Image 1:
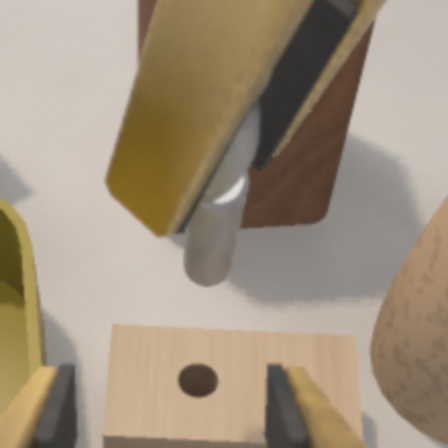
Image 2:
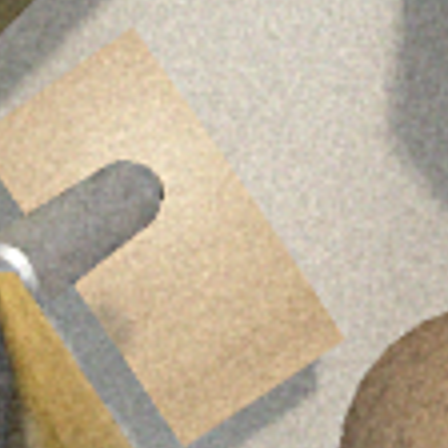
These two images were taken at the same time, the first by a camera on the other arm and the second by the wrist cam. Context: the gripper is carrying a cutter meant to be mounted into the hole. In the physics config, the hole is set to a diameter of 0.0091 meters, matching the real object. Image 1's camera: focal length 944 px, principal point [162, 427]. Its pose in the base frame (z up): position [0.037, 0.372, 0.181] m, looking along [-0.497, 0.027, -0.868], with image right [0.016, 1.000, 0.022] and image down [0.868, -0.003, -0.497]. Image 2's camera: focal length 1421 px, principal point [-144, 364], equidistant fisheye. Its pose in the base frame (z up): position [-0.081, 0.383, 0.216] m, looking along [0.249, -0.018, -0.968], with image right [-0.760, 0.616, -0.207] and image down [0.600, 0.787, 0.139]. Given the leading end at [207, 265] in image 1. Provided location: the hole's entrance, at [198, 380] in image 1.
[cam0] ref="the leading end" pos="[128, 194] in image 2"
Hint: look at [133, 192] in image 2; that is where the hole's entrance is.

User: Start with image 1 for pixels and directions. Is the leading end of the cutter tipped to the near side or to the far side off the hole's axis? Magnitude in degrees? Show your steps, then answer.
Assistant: If it were straight, the cutter would be seen about 40° from end-on
It's seen about 18° from end-on
Its back end leans 40 - 18 = 22° to the near side, so its leading end points to the far side
=> Far side, 22 degrees
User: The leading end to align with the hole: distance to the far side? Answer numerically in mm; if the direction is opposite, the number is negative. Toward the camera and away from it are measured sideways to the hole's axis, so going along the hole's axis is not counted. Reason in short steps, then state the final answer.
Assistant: Leading end at [207, 265], hole at [198, 380]
Gap along the axis ≈ 39.1 mm
Pushed straight in, it lands at [195, 378]
Its miss has a component of 1.3 px to the far side
Scale that way ≈ 3.79 px/mm
Offset = 1.3 / 3.79 = 0.3 mm
=> -0.3
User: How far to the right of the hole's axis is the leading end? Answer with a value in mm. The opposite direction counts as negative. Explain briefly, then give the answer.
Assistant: Leading end at [207, 265], hole at [198, 380]
Gap along the axis ≈ 39.1 mm
Pushed straight in, it lands at [195, 378]
Its miss has a component of 2.3 px left
Scale that way ≈ 4.51 px/mm
Offset = 2.3 / 4.51 = 0.5 mm
=> -0.5
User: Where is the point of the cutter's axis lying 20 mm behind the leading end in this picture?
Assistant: [212, 227]
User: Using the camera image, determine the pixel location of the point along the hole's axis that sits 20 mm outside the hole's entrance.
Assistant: [203, 327]
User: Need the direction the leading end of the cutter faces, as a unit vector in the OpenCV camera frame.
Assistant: [0.00, 0.14, 0.99]
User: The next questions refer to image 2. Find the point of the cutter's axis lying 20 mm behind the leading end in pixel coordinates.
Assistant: [68, 236]
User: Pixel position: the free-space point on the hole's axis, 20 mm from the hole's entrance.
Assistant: [131, 195]
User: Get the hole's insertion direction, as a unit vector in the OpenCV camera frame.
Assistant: [0.21, -0.14, 0.97]
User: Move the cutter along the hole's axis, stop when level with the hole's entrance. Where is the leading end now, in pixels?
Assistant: [133, 188]
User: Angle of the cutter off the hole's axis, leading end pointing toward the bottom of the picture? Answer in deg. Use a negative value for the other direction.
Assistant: -12
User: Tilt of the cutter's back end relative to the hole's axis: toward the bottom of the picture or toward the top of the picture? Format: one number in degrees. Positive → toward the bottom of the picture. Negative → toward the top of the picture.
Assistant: +12
